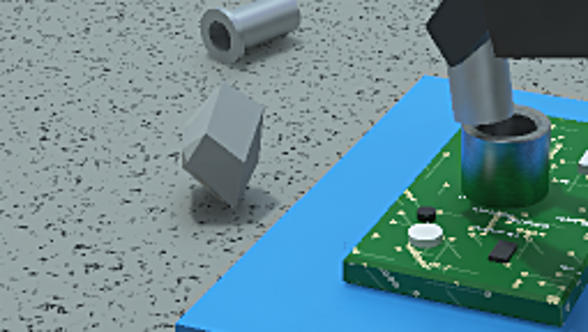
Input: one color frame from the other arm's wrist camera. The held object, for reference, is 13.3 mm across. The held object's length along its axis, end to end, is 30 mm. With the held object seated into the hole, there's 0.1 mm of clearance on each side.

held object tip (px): (484, 114)
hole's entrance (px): (506, 121)
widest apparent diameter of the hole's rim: 61 px
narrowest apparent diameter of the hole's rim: 26 px
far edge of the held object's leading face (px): (485, 105)
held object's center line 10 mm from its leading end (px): (478, 70)
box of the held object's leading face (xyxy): [453, 104, 514, 125]
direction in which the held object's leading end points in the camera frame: [0.11, 0.93, 0.35]
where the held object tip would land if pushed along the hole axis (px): (483, 131)
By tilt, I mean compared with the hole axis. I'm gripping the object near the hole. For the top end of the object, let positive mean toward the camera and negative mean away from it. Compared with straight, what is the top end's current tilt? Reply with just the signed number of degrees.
-7.0
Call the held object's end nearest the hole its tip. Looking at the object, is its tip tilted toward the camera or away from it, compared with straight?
toward
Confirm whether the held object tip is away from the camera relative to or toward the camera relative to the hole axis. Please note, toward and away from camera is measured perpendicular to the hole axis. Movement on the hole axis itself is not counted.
toward
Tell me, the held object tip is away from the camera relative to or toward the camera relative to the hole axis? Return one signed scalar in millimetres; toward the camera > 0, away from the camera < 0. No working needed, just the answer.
5.1
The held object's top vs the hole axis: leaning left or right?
left
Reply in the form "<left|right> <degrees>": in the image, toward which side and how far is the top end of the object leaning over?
left 7.6
